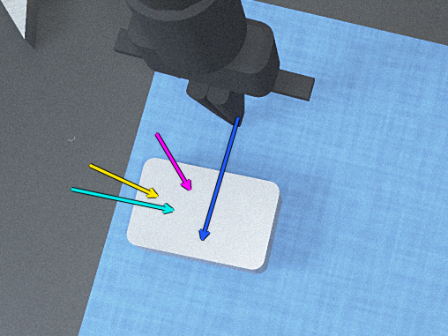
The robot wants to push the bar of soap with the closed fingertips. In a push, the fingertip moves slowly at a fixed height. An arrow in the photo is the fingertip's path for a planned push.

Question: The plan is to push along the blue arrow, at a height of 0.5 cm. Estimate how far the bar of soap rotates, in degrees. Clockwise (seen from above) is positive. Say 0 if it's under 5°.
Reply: 0
